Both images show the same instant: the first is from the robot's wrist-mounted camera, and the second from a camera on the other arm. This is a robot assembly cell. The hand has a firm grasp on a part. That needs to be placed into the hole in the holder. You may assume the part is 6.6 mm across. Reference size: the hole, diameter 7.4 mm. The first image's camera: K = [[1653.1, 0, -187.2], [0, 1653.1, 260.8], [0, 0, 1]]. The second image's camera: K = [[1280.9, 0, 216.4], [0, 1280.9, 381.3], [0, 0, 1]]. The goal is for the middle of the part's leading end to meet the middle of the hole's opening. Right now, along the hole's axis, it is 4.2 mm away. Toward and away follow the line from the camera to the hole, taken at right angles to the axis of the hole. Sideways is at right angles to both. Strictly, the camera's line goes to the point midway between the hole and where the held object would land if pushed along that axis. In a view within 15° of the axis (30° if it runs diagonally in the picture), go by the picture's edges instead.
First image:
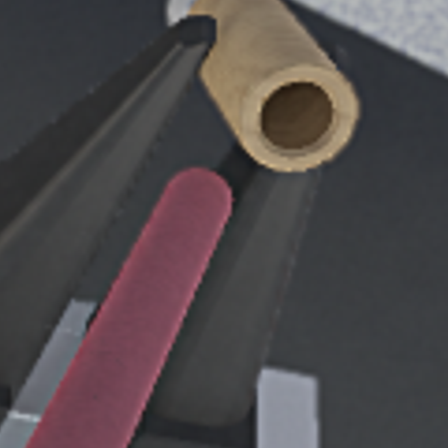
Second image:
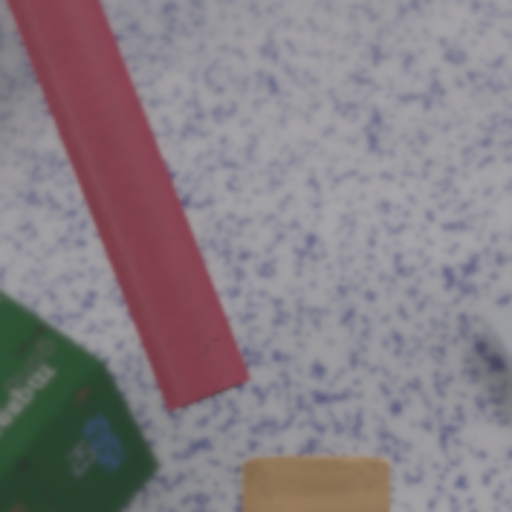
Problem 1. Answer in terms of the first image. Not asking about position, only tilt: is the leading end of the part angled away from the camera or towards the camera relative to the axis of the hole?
away
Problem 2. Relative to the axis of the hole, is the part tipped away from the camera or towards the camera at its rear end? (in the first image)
towards
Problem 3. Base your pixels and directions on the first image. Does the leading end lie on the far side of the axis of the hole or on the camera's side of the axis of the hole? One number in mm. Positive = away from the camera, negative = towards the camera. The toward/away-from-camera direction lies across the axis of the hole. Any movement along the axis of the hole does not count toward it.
0.1
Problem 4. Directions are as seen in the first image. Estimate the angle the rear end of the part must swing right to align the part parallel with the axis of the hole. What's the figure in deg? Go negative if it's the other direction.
17
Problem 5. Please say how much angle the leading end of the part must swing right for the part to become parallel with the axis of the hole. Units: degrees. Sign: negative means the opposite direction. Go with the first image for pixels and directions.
-17
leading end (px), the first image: [198, 199]
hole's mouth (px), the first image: [298, 118]
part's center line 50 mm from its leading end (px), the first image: [79, 440]
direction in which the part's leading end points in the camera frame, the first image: [0.37, -0.39, 0.84]
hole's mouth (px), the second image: [315, 459]
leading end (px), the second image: [210, 395]
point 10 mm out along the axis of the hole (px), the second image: [314, 335]
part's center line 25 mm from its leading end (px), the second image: [86, 84]
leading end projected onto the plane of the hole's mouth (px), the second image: [210, 452]
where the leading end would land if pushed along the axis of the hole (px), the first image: [190, 182]
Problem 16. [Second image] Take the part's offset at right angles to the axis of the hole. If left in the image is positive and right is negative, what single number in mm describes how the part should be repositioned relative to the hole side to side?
-8.1 mm
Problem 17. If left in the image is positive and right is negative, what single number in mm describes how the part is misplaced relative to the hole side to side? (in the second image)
+8.1 mm
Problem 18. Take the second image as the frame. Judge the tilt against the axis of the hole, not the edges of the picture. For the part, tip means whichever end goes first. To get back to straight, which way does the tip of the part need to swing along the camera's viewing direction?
Toward the camera
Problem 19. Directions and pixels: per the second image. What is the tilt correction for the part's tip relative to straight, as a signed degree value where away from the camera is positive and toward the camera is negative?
-4°
